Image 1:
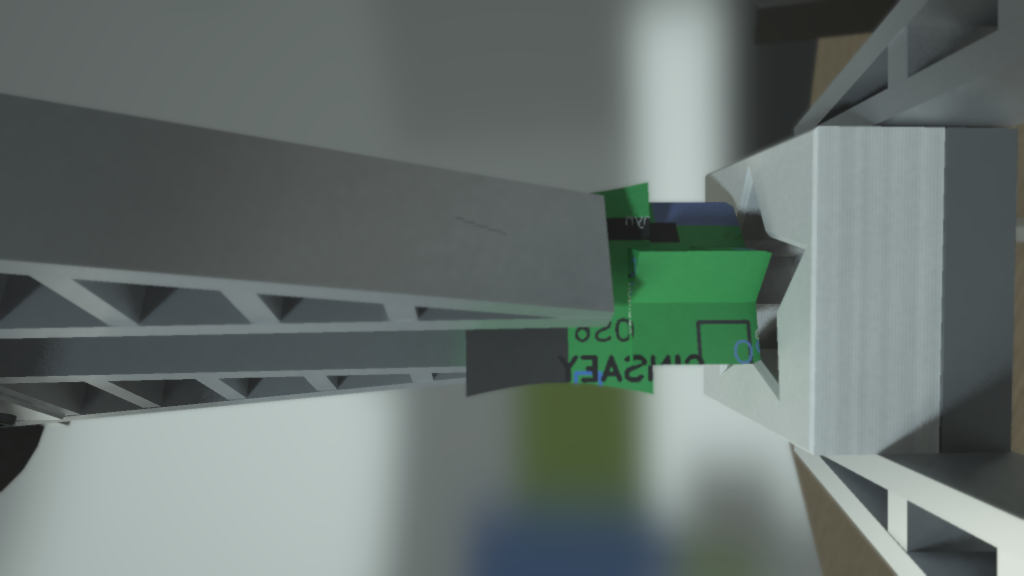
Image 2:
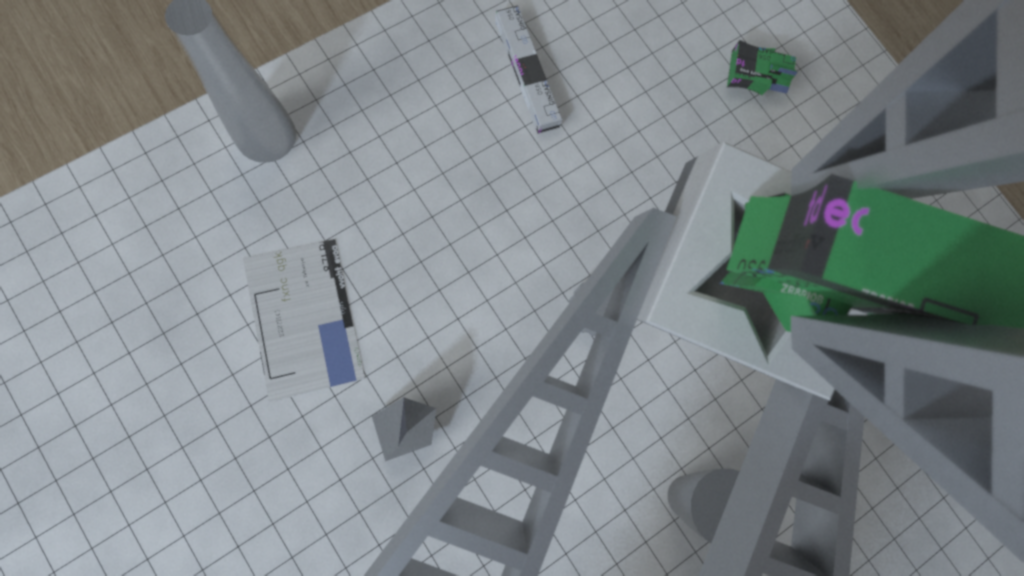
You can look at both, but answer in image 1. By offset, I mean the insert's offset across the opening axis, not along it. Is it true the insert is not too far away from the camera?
No
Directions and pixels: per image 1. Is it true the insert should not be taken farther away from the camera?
Yes
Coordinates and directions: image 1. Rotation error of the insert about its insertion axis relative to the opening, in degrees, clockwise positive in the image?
-5.8
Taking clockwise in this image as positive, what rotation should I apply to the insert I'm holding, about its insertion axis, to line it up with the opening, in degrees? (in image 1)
+5.8°
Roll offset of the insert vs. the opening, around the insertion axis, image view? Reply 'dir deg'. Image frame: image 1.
ccw 5.8
